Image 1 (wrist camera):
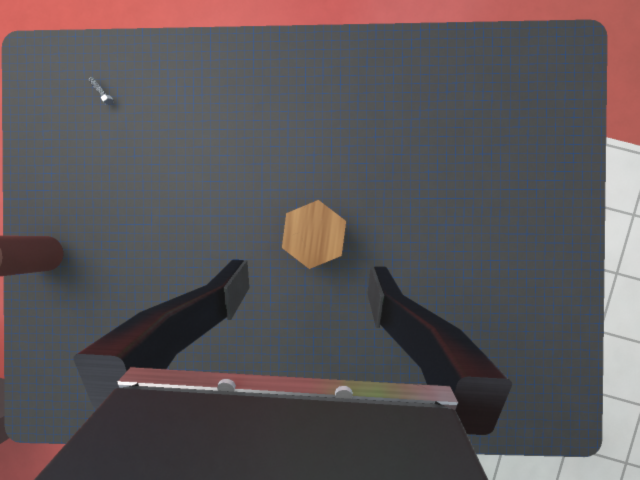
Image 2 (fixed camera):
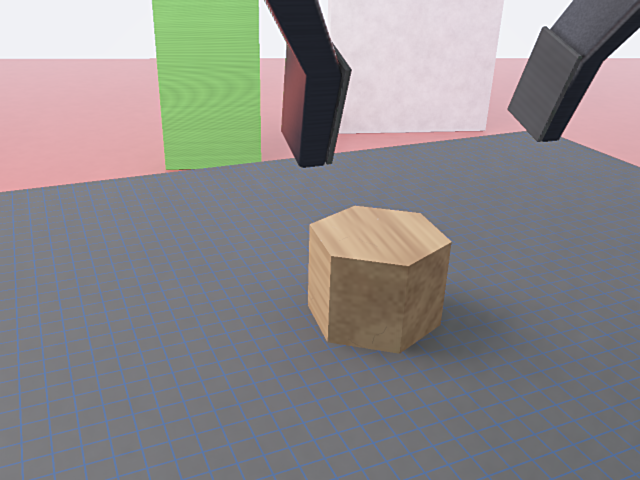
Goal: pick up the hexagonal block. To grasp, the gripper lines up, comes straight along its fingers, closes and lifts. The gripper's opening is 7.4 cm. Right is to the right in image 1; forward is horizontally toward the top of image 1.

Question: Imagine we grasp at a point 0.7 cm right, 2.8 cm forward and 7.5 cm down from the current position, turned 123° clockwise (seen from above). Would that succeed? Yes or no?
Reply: Yes
